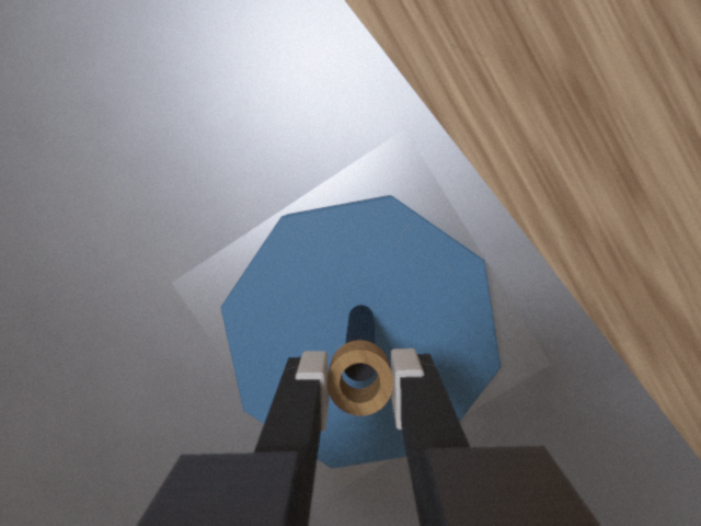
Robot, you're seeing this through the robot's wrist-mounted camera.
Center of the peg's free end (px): [359, 365]
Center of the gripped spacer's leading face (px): [359, 370]
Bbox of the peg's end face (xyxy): [342, 348, 376, 381]
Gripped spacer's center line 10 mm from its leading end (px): [359, 378]
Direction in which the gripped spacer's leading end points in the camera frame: [0.01, -0.03, 1.00]
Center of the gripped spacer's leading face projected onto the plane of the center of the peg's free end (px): [359, 365]
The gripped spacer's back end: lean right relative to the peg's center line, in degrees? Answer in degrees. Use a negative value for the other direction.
1
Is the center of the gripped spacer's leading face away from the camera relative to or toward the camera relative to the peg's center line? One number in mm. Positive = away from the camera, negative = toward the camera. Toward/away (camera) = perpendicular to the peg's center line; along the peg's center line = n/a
0.3
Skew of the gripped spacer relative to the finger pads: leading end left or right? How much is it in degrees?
0°
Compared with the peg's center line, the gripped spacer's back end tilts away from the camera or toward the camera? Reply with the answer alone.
Toward
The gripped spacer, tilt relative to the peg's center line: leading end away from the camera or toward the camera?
Away
